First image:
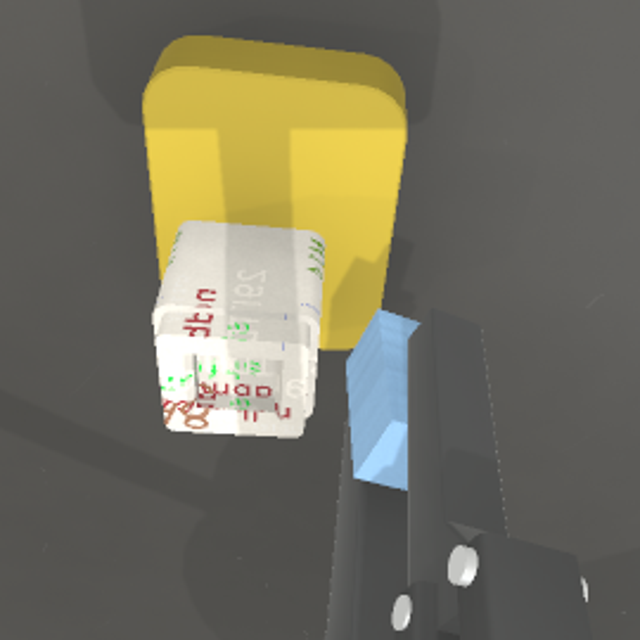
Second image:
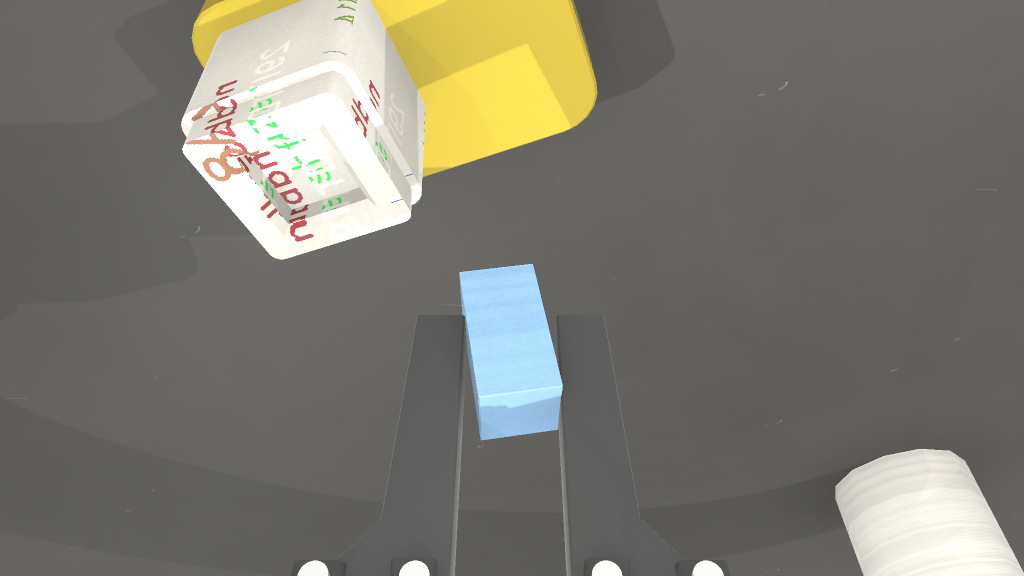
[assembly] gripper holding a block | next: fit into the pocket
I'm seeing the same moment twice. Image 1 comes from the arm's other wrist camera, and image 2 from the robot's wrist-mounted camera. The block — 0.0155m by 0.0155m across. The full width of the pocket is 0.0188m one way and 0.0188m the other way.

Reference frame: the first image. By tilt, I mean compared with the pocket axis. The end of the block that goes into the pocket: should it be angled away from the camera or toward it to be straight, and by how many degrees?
Toward the camera, 5°

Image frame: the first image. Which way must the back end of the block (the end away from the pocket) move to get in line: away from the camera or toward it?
Away from the camera

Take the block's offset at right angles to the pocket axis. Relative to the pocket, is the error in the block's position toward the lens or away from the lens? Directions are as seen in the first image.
Toward the lens

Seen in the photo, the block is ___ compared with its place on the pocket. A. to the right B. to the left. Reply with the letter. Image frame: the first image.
A

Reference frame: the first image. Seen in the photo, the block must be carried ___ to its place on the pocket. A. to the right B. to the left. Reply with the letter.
B

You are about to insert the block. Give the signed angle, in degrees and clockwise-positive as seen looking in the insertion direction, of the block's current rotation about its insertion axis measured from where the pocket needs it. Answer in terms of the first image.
+20°

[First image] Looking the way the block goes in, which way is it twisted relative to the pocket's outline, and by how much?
Clockwise, 20°

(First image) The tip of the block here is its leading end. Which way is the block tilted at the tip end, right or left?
Left

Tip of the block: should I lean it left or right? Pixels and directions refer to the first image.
Right.

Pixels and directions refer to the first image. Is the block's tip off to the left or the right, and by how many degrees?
The left, 4°
